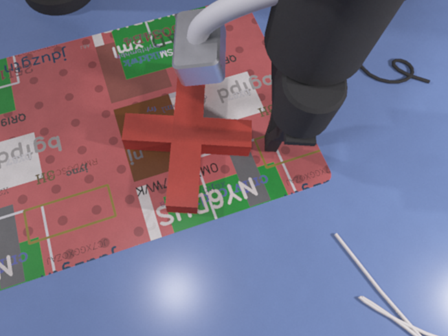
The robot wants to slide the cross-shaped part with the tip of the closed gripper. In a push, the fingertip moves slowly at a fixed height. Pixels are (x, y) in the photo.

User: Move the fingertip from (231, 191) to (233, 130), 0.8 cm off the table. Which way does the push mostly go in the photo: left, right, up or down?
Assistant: up

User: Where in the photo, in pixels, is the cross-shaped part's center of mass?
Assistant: (187, 134)

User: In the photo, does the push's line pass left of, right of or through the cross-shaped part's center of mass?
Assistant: Right of it

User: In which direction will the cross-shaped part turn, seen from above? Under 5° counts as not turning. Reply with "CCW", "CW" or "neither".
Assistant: CCW
